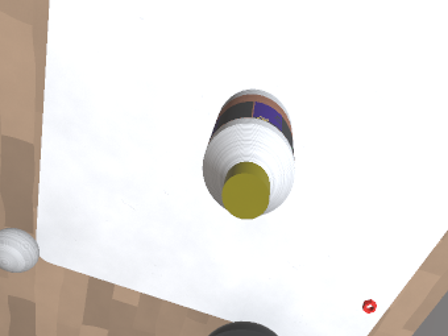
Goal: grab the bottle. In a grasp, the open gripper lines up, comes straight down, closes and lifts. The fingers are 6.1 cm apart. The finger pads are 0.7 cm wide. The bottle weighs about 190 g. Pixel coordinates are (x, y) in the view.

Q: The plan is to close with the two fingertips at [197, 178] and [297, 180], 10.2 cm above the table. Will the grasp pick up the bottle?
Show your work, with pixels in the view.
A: Way in: clear.
The fingers overlap it by 1.9 cm from their tips.
Width at the pads: 2.7 cm
Once gripped, the pads press on it head-on.
Weight: about 190 g
Center of mass: [251, 154], 0.3 cm horizontally from the middle of where it's gripped
The pads can hold that.
Answer: Yes.
